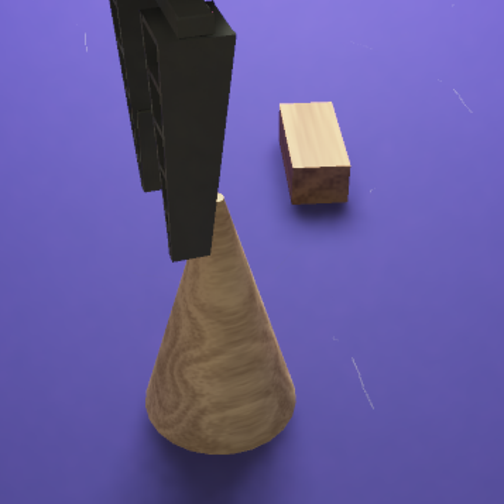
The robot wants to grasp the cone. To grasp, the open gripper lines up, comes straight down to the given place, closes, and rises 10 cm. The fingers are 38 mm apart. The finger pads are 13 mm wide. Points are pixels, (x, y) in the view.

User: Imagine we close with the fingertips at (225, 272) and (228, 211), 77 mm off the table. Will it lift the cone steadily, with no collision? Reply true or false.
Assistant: true
